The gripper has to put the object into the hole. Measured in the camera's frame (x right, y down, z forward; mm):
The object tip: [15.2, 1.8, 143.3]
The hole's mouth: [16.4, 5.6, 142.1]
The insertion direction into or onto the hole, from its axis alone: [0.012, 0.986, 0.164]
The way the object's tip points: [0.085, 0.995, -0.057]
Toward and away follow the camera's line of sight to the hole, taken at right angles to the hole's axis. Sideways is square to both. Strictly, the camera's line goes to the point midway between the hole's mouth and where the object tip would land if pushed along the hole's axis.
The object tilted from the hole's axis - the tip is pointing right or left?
right

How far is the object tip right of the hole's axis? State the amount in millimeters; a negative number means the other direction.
-1

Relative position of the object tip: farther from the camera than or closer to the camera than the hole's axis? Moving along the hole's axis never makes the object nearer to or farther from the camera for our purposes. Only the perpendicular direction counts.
farther

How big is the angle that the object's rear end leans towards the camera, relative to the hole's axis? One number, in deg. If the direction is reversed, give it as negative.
-12.2
